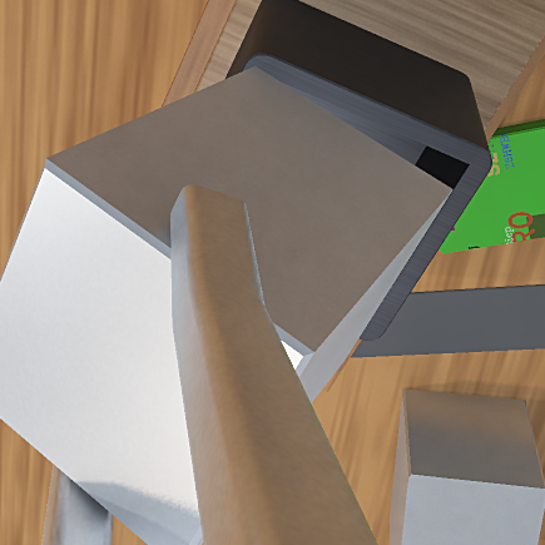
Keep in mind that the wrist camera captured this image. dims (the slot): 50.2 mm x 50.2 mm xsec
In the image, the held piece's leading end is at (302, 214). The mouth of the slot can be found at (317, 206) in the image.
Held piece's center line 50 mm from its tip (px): (196, 301)
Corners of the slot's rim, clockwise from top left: (263, 74), (469, 164), (366, 325), (180, 244)
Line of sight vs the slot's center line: 30 deg
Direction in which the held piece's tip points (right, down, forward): [0.50, -0.23, 0.84]
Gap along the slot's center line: 11.1 mm
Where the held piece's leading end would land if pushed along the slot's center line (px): (304, 189)
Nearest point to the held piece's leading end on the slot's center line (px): (316, 231)
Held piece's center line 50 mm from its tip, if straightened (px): (288, 359)
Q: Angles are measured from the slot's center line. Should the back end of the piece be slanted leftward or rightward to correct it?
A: It should be slanted rightward.
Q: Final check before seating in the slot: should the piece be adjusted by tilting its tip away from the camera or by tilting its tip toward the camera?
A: It should be adjusted by tilting its tip 9° toward the camera.
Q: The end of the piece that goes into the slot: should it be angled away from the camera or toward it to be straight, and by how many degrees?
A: Toward the camera, 9°
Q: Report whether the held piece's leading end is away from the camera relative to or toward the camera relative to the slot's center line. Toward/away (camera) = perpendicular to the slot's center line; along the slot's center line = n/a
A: Toward
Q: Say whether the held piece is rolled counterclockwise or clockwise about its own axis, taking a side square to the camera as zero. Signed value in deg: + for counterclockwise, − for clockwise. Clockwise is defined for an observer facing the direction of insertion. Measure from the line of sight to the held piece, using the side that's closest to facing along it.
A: +19
